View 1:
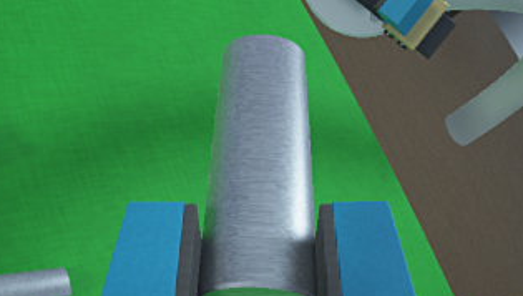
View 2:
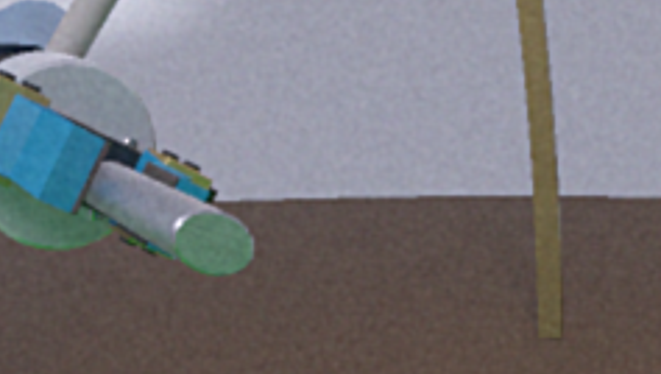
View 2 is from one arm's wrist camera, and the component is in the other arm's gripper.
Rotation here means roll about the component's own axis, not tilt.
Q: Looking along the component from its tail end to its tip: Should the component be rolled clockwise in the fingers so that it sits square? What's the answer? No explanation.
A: no
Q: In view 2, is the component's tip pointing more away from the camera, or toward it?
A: toward
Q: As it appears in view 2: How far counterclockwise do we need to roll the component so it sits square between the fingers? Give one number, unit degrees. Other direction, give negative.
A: -4
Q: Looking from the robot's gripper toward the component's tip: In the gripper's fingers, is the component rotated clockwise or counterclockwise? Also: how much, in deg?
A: 4° clockwise
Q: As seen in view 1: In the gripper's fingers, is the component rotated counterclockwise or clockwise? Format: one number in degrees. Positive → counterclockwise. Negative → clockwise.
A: -4
